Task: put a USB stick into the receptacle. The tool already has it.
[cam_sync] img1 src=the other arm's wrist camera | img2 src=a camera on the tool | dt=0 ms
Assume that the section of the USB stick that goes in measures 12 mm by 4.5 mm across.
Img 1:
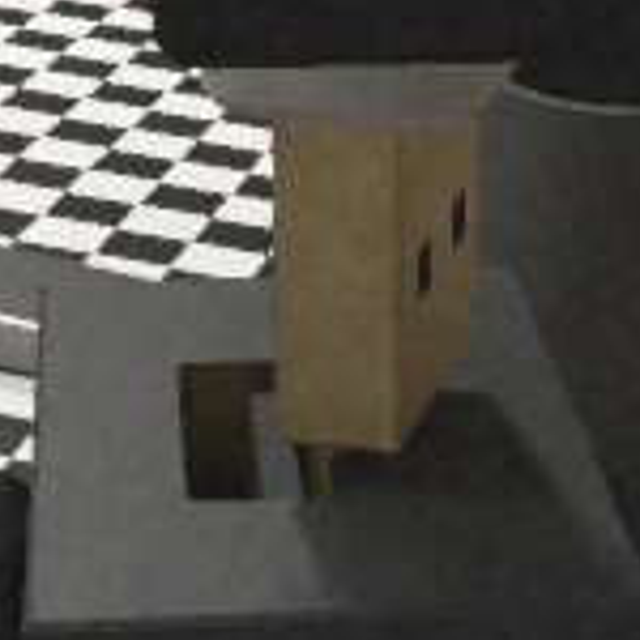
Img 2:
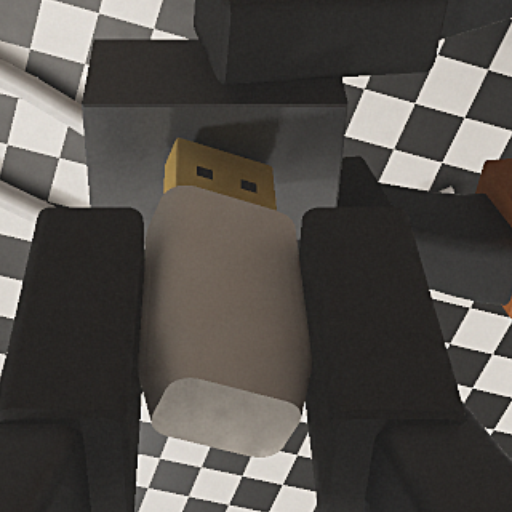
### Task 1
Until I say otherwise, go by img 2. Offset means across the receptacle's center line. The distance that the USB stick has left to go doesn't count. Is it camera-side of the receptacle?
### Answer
Yes.
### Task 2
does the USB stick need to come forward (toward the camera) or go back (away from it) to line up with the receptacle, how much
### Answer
back, 5 mm
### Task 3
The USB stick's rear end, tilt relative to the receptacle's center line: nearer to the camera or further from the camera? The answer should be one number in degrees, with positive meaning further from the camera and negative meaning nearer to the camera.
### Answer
0
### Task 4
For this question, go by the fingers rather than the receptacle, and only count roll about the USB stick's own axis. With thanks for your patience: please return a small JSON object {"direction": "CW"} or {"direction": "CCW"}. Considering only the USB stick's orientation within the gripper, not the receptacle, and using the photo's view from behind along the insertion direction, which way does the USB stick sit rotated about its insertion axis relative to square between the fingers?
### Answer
{"direction": "CW"}
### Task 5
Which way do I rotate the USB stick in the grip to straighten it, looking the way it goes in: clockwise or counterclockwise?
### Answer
counterclockwise
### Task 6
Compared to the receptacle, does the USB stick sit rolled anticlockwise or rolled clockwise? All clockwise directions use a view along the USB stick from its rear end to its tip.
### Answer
clockwise
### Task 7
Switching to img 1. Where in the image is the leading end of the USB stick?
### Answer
(379, 385)
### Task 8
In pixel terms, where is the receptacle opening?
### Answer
(250, 426)
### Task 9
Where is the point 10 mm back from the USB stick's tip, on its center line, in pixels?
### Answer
(380, 121)
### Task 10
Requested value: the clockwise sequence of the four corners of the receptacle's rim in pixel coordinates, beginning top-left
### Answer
(175, 363), (306, 358), (334, 497), (186, 502)
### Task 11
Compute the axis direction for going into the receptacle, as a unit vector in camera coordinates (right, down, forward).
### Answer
[0.01, 0.91, 0.41]
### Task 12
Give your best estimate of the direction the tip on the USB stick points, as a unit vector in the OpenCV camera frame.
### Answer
[0.01, 0.91, 0.41]
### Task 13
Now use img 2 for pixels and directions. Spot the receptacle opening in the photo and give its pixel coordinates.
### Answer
(217, 190)
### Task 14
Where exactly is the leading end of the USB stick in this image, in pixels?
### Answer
(218, 165)
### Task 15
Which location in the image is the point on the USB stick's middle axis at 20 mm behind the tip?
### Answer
(222, 279)
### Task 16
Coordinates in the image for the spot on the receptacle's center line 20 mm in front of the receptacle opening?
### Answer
(220, 304)
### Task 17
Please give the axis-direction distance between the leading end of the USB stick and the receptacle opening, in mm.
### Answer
1
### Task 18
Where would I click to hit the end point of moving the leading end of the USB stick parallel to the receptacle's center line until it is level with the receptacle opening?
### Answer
(218, 158)
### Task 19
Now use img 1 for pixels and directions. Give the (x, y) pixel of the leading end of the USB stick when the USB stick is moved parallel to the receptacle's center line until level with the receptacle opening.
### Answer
(378, 421)
